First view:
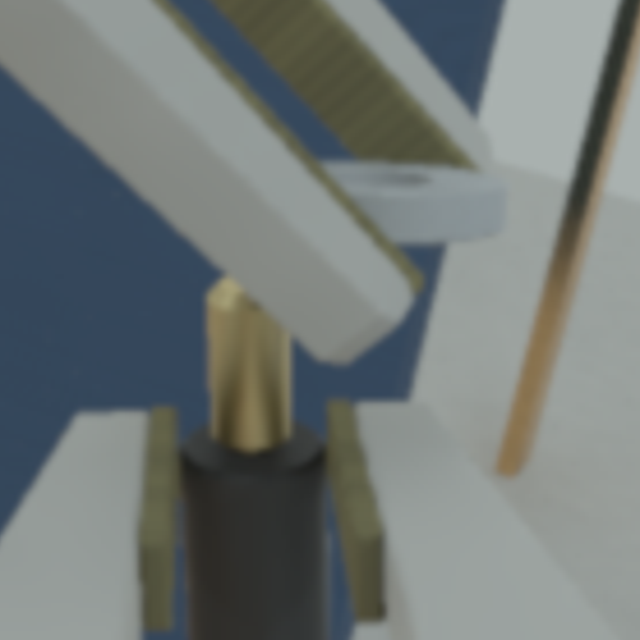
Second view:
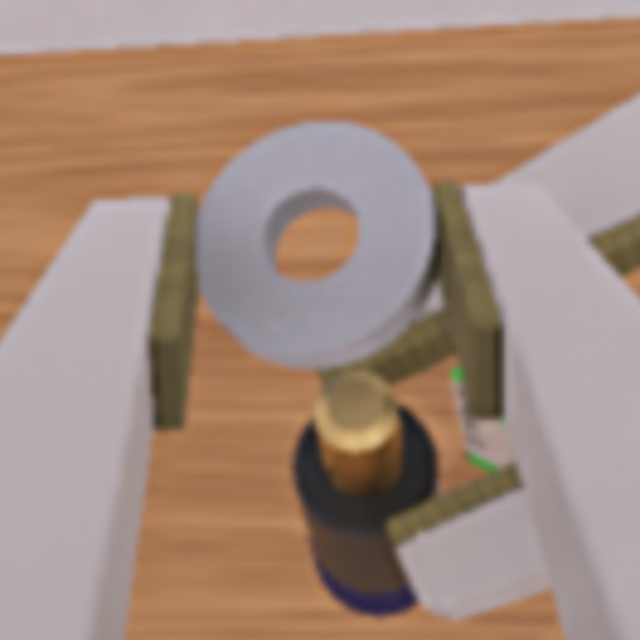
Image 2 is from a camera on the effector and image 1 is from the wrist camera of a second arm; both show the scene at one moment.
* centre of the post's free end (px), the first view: [246, 283]
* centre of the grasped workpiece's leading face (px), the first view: [381, 223]
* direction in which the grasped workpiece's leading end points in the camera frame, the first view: [-0.02, 0.97, 0.25]
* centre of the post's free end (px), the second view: [354, 405]
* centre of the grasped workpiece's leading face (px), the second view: [323, 253]
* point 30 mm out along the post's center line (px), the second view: [332, 271]
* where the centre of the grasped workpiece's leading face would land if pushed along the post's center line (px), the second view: [327, 280]
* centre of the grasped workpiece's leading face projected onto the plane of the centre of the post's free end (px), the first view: [381, 287]

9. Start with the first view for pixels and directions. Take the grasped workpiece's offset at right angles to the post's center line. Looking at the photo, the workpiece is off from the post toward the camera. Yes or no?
Yes

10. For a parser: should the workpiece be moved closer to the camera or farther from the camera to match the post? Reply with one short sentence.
It should be moved farther from the camera.

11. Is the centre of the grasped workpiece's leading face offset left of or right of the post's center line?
right

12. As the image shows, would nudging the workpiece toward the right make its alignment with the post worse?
Yes

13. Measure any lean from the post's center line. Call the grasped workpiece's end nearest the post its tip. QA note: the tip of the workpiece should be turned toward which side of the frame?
Right

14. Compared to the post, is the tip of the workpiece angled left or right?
Left.

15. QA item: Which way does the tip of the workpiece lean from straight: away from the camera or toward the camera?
The tip leans 10° toward the camera.

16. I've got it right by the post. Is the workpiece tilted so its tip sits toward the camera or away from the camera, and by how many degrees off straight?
Tip toward the camera, 10°
